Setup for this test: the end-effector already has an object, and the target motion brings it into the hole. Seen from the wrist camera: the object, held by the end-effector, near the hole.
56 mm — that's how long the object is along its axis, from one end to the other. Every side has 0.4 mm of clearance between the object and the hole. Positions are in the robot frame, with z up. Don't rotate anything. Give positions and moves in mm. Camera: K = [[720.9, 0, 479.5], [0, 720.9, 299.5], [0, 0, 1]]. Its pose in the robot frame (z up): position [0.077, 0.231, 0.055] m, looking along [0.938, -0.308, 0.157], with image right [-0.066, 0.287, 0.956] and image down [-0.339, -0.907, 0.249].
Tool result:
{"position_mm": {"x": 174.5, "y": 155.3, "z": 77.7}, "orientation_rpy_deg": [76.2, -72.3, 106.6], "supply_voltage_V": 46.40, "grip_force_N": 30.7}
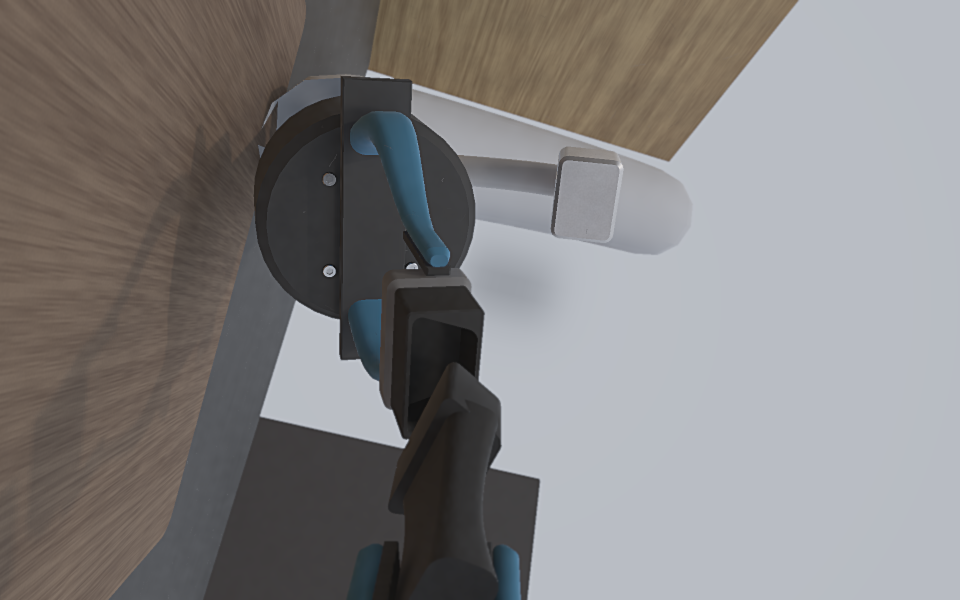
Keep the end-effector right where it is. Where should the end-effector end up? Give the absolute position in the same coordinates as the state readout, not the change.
{"x": 174.5, "y": 155.3, "z": 77.7}
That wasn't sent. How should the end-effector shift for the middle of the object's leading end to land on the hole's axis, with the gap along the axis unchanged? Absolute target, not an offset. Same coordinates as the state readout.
{"x": 174.2, "y": 161.2, "z": 76.5}
